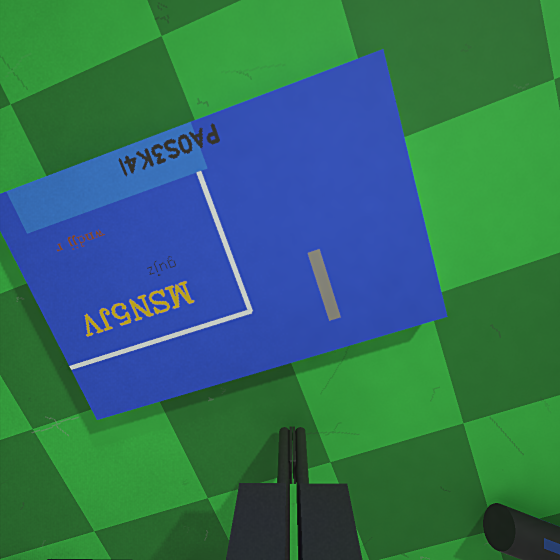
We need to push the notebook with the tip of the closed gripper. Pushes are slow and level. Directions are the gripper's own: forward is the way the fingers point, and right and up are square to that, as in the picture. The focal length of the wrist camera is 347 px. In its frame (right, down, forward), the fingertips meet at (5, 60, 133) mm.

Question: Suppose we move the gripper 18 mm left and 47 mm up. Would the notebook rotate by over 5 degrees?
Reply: No
